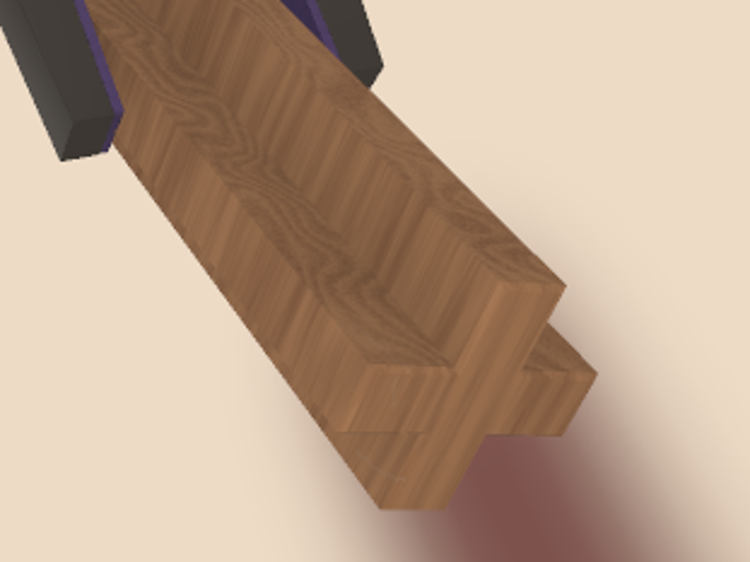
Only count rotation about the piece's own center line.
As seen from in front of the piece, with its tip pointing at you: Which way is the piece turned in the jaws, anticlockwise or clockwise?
clockwise
